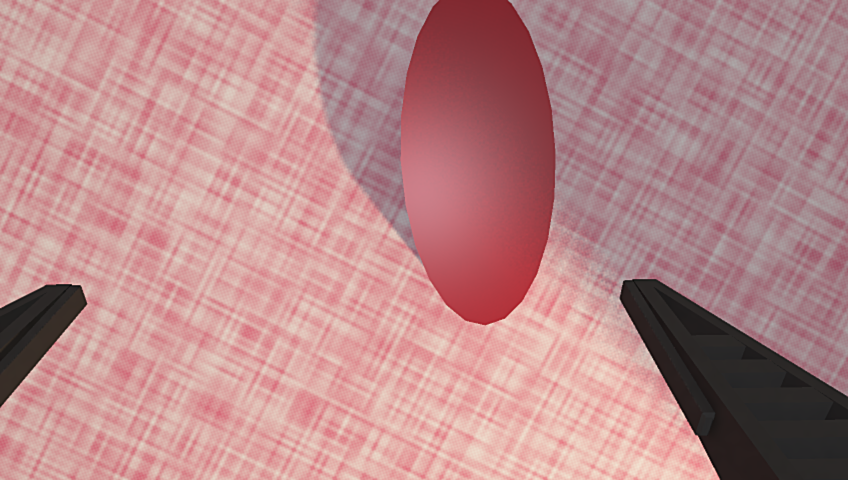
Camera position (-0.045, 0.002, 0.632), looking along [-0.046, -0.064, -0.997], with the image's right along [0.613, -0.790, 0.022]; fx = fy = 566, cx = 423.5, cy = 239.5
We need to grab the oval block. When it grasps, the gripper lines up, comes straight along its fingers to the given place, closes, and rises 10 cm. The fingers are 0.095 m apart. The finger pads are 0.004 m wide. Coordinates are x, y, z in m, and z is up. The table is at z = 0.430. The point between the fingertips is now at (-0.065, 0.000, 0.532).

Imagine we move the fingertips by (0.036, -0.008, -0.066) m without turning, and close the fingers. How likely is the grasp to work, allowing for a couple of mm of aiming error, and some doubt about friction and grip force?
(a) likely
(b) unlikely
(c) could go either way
c

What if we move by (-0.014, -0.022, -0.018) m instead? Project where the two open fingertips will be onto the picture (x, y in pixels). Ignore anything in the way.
(182, 391) and (626, 385)
